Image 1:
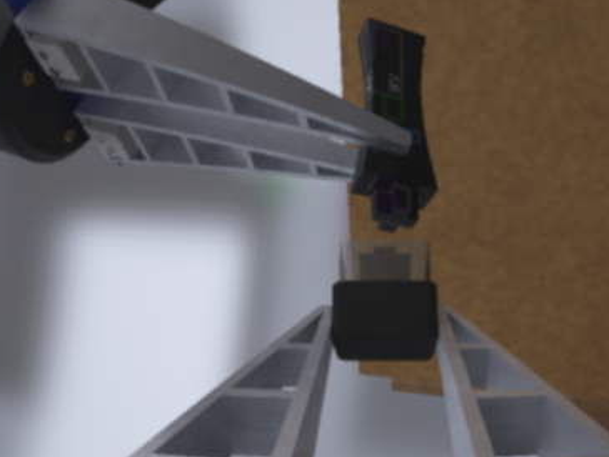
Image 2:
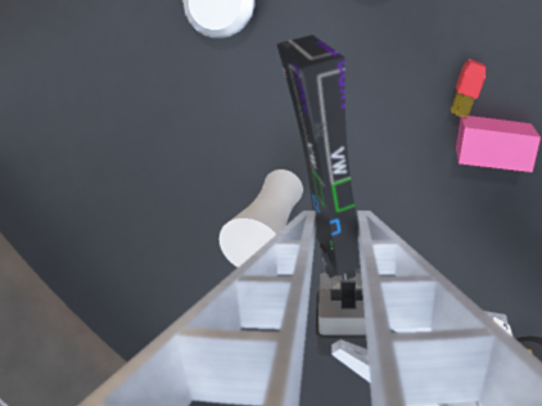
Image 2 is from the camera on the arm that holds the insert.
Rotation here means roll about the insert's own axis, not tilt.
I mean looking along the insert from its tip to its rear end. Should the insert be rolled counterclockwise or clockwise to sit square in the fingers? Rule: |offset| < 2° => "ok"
counterclockwise

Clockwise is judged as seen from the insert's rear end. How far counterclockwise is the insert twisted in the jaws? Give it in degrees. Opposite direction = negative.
23

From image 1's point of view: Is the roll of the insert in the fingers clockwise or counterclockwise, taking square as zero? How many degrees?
clockwise, 23°

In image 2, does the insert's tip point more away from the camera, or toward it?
away

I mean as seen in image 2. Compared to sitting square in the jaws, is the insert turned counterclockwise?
yes
